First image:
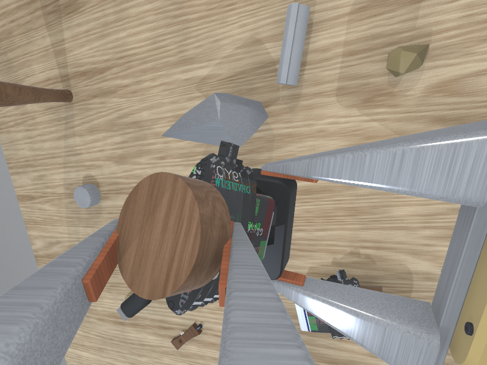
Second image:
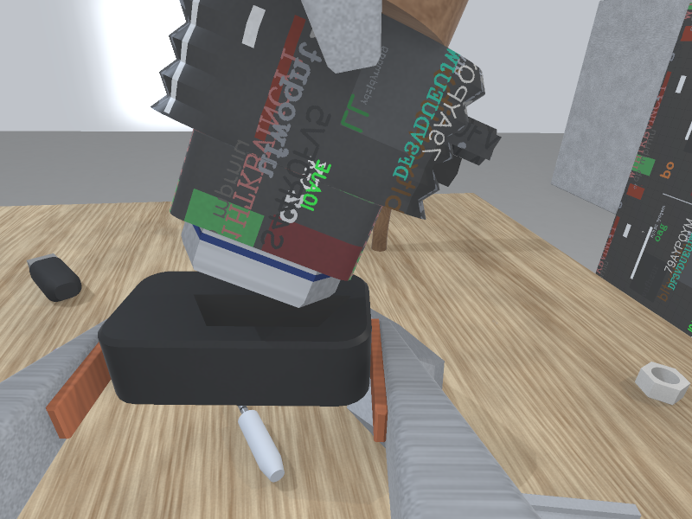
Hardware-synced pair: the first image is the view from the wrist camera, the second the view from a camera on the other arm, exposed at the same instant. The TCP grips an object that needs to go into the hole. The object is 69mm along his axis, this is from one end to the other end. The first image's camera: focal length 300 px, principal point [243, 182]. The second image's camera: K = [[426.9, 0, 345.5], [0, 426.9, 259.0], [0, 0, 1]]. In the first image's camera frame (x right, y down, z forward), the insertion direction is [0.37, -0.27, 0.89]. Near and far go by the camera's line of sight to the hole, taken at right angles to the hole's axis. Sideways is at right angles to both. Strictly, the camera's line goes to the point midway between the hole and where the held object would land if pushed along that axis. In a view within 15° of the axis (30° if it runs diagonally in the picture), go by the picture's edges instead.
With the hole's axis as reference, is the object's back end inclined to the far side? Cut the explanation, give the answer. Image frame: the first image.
No

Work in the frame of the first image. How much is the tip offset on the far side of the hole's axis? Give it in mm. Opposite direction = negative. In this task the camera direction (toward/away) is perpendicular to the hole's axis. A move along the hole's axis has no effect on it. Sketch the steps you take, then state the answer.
The first image: tip at [258, 232], hole at [264, 221]
The second image: tip at [252, 279], hole at [267, 309]
Let g be the gap along the axis, d the offset away from the first image's camera, and s the offset to the right in the first image
s ≈ 1.2 mm
In the first image it looks 5.6 mm out along the axis: 0.5 g + 0.87 d - 0.01 s = 5.6
In the second image it looks 6.7 mm out along the axis: 0.84 g + 0.38 d - 0.4 s = 6.7
Solving: g = 7.6 mm, d = 2.1 mm
Answer: 2.1

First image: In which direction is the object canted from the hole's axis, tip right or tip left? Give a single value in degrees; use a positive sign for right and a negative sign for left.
19
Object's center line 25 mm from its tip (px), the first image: [232, 232]
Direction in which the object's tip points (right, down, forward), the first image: [0.47, 0.13, 0.87]
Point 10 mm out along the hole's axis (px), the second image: [263, 269]
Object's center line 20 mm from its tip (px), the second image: [285, 189]
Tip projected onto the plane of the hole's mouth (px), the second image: [256, 309]
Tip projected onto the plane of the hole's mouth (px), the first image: [263, 225]
